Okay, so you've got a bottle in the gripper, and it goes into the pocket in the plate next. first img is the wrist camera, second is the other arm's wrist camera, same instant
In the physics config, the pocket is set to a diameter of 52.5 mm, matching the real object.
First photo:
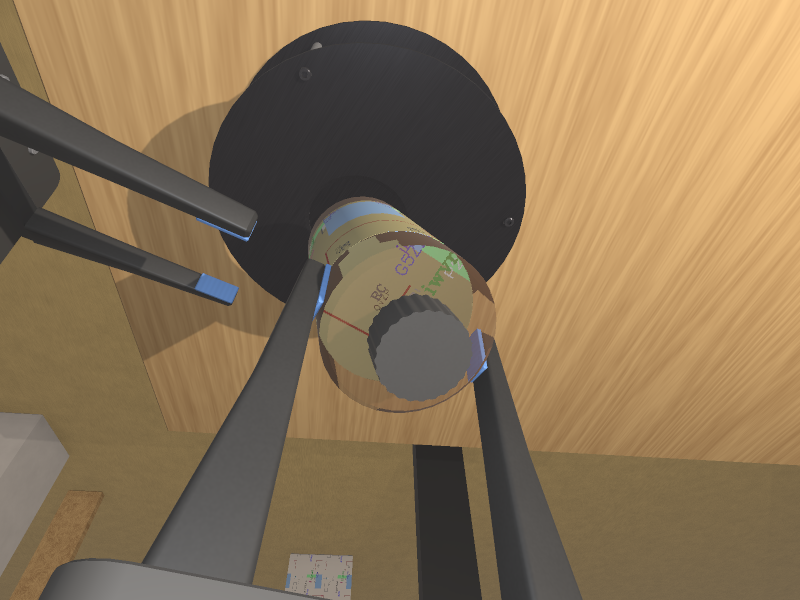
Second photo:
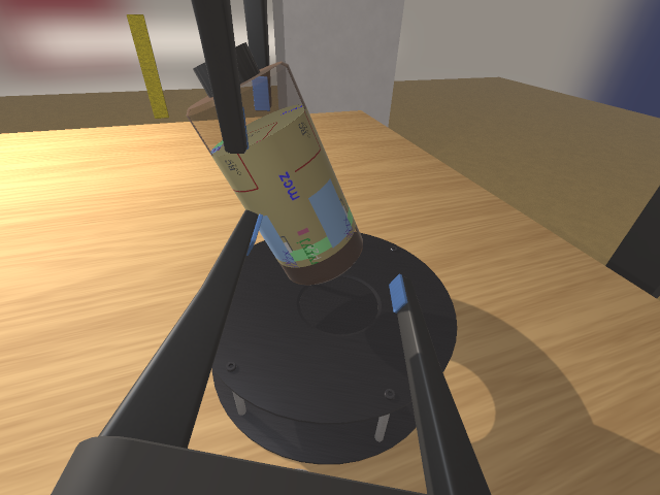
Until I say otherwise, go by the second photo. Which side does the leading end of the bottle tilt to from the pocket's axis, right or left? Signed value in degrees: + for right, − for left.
+24
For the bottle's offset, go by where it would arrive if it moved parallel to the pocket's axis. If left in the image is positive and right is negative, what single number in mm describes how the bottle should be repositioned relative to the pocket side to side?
-10 mm
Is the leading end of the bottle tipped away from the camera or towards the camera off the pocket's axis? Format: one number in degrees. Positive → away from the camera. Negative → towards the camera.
0
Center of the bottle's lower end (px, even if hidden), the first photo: (361, 249)
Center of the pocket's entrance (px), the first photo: (356, 223)
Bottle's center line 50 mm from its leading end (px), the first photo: (379, 280)
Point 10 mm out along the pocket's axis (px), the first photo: (355, 233)
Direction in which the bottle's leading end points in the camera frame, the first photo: [-0.21, -0.33, 0.92]
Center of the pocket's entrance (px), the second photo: (339, 302)
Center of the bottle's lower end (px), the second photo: (325, 257)
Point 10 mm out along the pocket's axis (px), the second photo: (339, 291)
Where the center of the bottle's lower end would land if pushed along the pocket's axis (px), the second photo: (323, 301)
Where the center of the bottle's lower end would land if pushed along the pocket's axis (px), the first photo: (364, 208)
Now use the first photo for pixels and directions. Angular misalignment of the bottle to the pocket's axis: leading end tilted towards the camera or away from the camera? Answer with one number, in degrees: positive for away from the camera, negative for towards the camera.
+22
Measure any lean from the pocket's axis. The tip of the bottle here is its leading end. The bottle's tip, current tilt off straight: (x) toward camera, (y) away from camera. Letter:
y
